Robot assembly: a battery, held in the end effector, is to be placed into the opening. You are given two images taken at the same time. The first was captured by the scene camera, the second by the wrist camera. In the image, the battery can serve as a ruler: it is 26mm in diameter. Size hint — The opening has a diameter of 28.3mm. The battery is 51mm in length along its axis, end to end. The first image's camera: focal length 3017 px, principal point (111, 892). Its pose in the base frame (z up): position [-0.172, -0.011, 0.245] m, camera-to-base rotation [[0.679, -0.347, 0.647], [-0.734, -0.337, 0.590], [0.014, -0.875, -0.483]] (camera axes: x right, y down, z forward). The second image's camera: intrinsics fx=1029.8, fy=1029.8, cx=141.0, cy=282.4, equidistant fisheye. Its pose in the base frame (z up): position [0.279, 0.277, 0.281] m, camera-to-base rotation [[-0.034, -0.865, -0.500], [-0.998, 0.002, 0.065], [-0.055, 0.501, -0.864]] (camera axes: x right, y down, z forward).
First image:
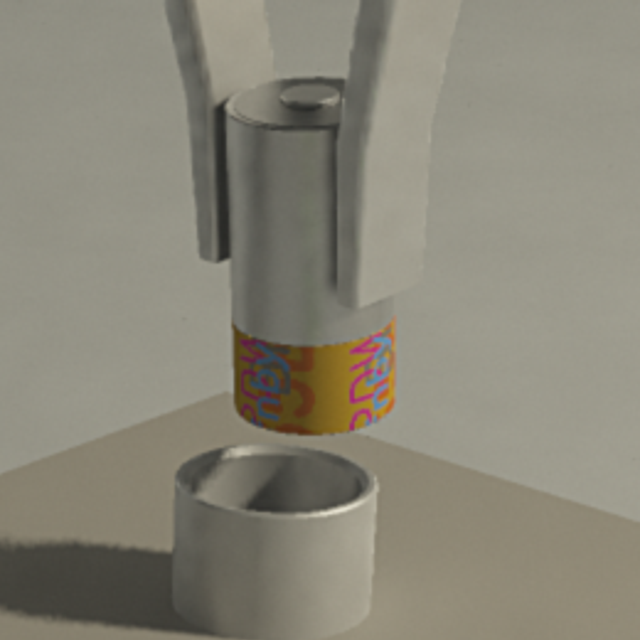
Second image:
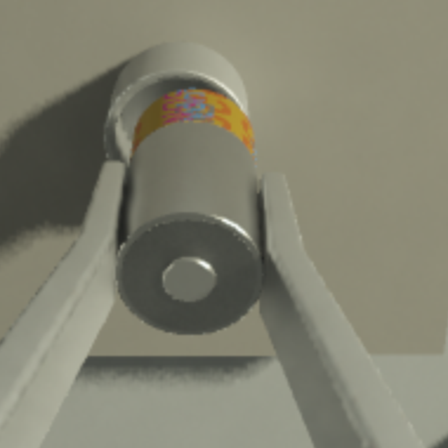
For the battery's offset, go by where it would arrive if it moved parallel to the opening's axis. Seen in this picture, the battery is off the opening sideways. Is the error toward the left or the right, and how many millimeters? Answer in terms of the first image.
Toward the right, 6 mm
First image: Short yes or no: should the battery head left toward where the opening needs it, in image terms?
Yes
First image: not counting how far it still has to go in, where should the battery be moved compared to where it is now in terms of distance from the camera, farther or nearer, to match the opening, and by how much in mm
nearer, 1 mm
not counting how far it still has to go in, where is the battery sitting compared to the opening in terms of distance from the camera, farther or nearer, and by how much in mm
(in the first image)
farther, 1 mm
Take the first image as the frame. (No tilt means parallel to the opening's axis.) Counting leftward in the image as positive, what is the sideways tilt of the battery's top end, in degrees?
3°
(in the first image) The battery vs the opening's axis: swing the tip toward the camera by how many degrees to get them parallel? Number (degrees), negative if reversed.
4
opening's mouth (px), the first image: (276, 478)
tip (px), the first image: (314, 404)
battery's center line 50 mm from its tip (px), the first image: (309, 101)
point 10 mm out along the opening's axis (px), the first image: (278, 420)
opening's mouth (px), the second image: (177, 139)
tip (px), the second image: (193, 143)
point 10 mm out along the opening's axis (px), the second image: (176, 157)
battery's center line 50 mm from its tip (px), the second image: (189, 277)
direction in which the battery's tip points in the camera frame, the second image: [0.06, -0.58, 0.82]
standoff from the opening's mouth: 13 mm
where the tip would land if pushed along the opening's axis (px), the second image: (194, 122)
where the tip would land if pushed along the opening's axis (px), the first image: (310, 477)
